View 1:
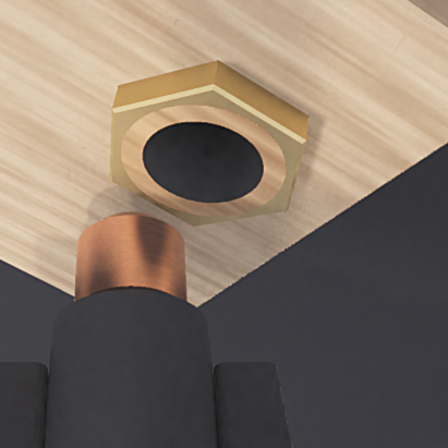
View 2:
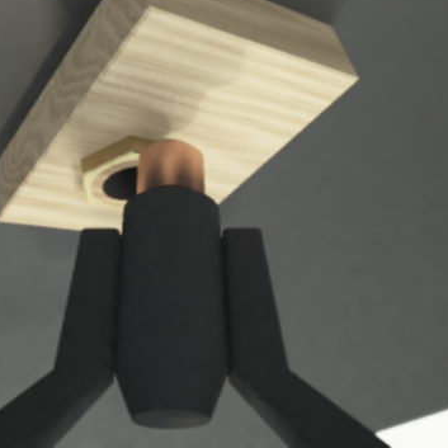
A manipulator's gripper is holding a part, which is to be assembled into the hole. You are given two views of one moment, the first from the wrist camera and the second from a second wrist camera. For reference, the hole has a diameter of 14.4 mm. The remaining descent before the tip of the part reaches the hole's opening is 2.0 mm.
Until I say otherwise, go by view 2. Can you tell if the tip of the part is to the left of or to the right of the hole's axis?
Right
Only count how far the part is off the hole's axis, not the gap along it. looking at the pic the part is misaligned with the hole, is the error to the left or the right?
to the right
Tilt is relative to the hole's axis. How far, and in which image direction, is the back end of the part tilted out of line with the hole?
11° to the left
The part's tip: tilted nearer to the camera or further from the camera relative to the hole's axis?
Further
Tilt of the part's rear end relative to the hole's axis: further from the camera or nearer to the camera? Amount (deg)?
Nearer, 2°
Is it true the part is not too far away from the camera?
Yes
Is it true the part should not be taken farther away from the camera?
No
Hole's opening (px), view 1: [202, 163]
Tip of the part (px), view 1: [130, 234]
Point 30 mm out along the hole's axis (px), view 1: [160, 396]
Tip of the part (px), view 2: [171, 152]
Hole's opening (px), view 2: [133, 183]
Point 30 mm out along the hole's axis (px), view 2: [156, 317]
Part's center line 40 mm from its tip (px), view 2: [171, 356]
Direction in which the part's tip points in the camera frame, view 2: [0.00, -0.74, 0.67]
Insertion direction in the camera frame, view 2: [-0.19, -0.74, 0.64]
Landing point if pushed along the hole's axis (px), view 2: [169, 144]
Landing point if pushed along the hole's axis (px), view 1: [133, 221]
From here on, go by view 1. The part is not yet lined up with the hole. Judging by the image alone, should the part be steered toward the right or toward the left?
Toward the right
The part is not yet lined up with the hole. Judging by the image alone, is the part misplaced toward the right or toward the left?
Toward the left
